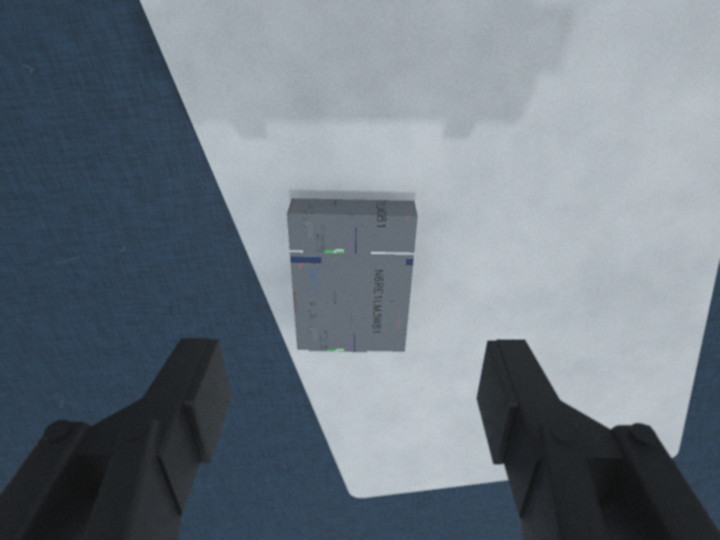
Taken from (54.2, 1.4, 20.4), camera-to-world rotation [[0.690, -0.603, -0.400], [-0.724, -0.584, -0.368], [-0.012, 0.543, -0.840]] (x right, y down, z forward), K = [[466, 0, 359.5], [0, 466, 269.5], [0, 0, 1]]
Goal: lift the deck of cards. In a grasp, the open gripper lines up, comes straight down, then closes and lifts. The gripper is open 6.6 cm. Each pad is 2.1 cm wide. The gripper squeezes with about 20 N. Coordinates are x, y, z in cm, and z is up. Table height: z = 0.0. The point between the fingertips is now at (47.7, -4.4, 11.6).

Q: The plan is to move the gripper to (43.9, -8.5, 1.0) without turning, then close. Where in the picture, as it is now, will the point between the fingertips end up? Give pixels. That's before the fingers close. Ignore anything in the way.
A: (365, 298)

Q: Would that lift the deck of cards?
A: No.
